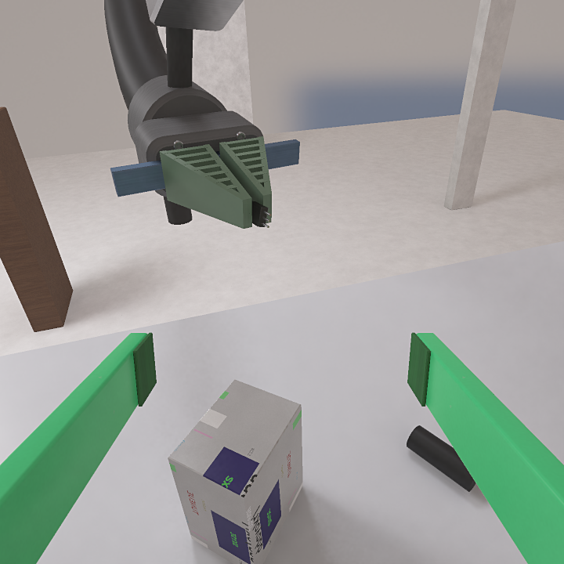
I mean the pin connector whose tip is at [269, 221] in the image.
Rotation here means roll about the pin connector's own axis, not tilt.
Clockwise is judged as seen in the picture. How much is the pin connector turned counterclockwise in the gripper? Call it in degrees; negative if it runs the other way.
-17

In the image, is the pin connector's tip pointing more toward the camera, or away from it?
toward

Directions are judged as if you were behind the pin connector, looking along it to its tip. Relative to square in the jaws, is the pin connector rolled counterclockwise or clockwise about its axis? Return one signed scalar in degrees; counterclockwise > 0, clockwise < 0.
17
